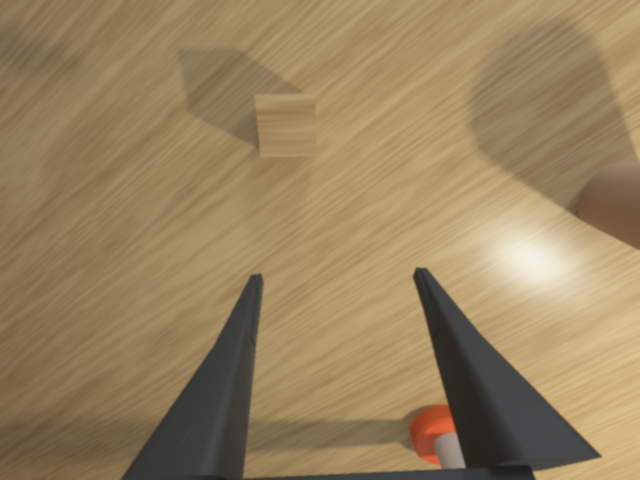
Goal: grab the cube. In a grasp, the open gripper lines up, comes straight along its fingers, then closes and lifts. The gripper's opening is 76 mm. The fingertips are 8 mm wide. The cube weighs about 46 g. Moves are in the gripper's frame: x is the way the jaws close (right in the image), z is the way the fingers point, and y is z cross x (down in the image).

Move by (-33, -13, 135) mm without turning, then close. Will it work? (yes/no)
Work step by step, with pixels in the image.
Open fingertips: (236, 132) and (332, 128)
Their height above the table: 22 mm
Way in: clear.
The fingers overlap it by 25 mm from their tips.
Width at the pads: 42 mm
Once gripped, the pads press on it head-on.
Weight: about 46 g
Center of mass: (289, 126)
The pads can hold that.
Answer: yes

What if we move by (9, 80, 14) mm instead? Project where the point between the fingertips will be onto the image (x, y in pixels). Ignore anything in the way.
(345, 325)

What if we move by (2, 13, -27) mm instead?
(345, 338)

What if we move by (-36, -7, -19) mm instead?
(261, 303)

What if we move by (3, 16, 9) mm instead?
(342, 279)
